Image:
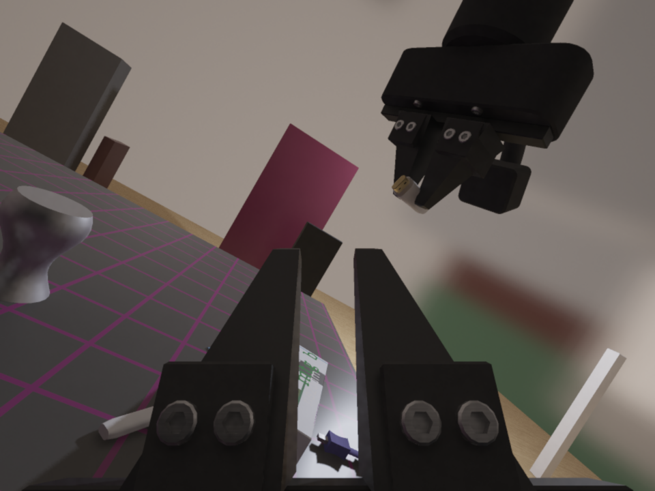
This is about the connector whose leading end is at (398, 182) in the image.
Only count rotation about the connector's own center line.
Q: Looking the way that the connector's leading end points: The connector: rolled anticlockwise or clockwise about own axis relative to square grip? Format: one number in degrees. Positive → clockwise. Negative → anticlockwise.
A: -20
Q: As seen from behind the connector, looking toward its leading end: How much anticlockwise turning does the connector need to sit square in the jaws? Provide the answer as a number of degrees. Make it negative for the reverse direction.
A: -20
